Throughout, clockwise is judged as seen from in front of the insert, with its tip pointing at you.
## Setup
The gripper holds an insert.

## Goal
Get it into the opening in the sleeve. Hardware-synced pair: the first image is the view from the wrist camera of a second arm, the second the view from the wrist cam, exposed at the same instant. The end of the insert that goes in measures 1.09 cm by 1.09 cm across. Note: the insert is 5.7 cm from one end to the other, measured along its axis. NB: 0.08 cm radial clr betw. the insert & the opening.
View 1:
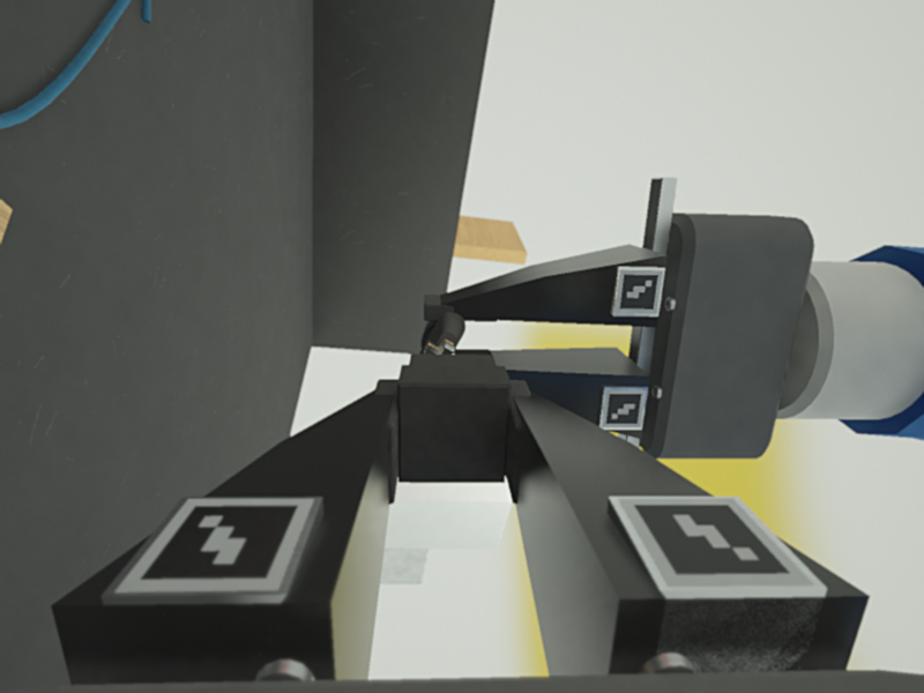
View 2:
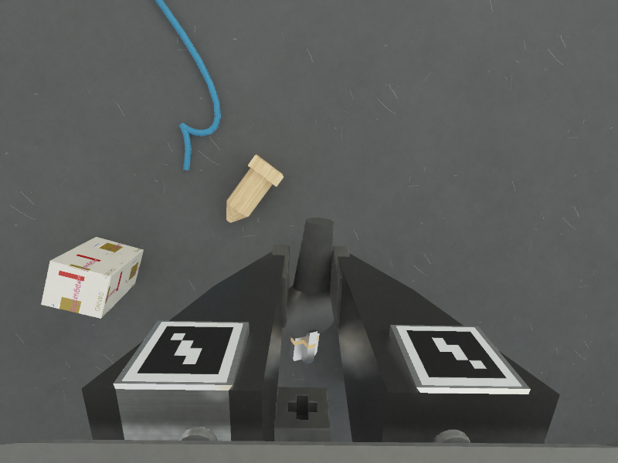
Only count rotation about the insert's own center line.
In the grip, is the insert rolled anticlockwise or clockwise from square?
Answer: clockwise
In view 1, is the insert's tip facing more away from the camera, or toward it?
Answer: toward
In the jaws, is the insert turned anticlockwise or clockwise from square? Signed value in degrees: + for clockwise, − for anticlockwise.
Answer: 29
